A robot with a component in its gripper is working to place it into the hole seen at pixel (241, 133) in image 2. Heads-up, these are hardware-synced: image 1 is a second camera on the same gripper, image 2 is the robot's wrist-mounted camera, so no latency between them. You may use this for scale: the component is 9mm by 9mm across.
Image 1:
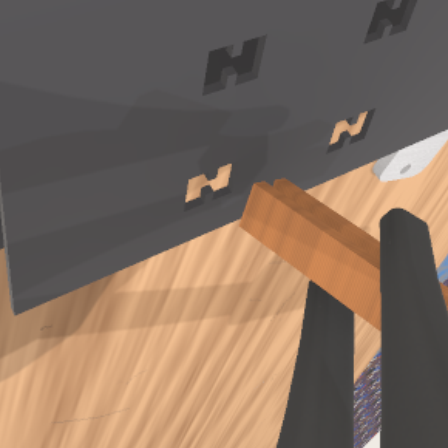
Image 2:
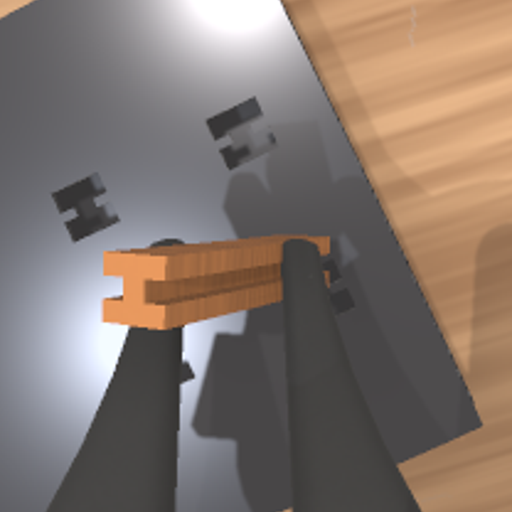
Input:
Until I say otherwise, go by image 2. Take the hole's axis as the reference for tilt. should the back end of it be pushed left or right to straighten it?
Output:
right
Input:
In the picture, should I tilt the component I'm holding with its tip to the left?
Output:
Yes
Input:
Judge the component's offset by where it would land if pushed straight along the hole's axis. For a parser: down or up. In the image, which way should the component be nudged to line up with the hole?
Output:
up
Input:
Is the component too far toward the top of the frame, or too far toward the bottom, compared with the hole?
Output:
Too far toward the bottom
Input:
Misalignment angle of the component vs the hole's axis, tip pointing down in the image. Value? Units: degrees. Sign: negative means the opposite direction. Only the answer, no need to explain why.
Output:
4
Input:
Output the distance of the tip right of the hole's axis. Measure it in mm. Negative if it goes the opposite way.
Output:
12.0
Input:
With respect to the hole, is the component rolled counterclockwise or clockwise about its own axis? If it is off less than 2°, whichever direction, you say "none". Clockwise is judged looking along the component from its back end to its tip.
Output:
clockwise
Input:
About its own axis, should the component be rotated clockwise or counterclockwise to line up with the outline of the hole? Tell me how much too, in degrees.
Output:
counterclockwise, 26°
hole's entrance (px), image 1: (351, 131)
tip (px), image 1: (262, 201)
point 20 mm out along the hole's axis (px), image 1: (407, 202)
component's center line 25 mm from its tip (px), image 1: (362, 271)
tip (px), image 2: (305, 261)
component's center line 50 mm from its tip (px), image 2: (155, 286)
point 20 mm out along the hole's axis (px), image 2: (225, 136)
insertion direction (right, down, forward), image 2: [0.13, 0.10, 0.99]
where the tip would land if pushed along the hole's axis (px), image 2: (307, 255)
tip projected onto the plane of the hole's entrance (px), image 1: (245, 176)
